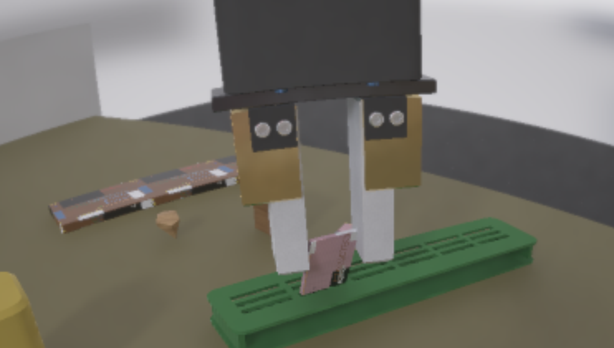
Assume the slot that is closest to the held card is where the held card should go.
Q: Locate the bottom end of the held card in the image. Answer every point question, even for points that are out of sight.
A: [323, 287]

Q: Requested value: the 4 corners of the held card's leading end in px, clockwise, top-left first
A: [299, 292], [344, 279], [346, 282], [301, 295]

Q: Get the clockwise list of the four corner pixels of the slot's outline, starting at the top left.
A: [297, 293], [344, 279], [348, 282], [301, 296]

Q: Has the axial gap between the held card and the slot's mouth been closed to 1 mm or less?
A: Yes

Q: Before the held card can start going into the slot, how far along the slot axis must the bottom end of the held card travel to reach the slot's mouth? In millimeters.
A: 0 mm

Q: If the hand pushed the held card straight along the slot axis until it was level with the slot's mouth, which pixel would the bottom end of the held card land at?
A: [323, 288]

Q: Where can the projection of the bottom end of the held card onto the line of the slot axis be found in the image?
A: [323, 287]

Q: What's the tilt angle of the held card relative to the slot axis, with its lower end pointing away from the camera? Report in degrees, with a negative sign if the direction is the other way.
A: 16

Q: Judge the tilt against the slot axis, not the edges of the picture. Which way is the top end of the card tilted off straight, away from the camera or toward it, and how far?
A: Toward the camera, 16 degrees

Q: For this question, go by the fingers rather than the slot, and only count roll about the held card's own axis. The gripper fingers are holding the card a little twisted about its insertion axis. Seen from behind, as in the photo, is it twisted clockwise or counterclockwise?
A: Counterclockwise

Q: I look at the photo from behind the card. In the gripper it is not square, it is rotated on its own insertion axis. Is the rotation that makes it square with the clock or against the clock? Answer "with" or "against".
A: with
